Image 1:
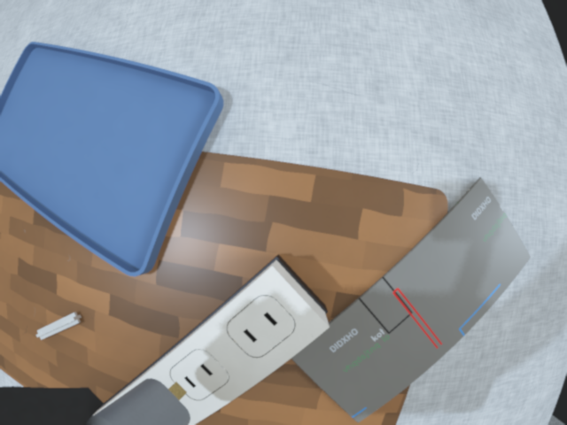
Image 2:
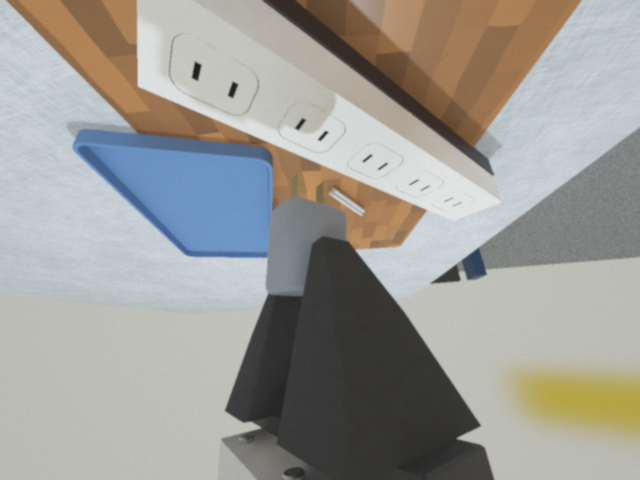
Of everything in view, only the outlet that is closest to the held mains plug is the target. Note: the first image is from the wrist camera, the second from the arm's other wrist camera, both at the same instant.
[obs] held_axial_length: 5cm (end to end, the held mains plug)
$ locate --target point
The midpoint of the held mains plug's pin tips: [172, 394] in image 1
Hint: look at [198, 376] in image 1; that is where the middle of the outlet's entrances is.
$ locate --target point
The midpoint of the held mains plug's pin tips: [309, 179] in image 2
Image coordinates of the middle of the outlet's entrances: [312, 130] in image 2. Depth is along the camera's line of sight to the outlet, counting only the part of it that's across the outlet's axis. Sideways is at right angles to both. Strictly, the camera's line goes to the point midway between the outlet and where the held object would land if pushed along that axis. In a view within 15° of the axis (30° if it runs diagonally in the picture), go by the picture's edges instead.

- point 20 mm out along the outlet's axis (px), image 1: [184, 395]
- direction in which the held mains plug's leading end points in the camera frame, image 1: [0.11, 0.11, 0.99]
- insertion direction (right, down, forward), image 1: [0.05, 0.05, 1.00]
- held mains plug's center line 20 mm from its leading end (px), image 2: [308, 221]
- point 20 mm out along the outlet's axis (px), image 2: [313, 165]
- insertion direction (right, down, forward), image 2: [-0.04, -0.93, 0.36]
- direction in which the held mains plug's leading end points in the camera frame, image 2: [0.00, -0.96, 0.30]
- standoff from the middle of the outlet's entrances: 2.5 cm
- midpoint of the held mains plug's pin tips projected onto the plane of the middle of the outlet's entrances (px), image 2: [307, 137]
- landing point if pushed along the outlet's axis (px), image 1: [191, 370]
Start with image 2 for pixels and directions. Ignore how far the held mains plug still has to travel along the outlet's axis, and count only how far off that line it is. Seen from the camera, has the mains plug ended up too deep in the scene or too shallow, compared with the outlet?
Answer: Too deep
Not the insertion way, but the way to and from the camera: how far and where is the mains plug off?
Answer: 4 mm too far from the camera
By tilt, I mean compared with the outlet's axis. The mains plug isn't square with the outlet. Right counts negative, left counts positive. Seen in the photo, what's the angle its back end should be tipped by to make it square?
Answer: -2.6°
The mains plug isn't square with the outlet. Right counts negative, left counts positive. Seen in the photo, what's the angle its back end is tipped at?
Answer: 2.6°
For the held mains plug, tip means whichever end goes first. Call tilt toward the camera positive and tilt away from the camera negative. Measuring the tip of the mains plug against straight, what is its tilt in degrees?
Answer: +4.2°
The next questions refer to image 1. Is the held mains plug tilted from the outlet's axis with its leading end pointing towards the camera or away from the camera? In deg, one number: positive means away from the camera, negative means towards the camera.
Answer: 0.9
